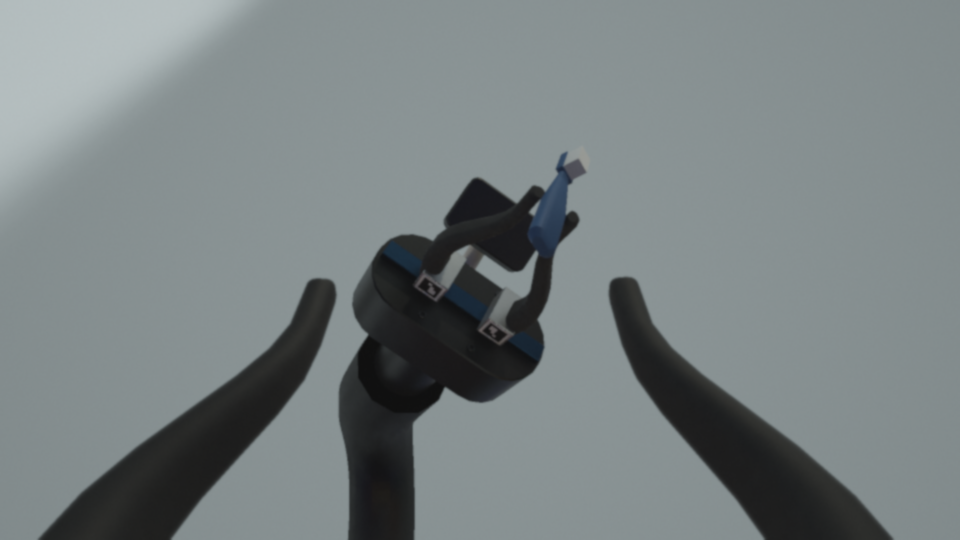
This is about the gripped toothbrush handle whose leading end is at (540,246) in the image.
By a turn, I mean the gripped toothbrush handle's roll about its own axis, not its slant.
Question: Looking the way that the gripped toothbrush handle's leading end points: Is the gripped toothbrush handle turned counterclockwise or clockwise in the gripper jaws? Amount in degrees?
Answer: 24° counterclockwise
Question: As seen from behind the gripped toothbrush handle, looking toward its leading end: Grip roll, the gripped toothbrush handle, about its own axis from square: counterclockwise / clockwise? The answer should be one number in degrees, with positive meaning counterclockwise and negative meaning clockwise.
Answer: 24
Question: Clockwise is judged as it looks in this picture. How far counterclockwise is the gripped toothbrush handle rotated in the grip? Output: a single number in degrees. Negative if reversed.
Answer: -24
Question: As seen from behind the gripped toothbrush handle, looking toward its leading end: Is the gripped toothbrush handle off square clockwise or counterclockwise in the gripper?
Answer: Counterclockwise
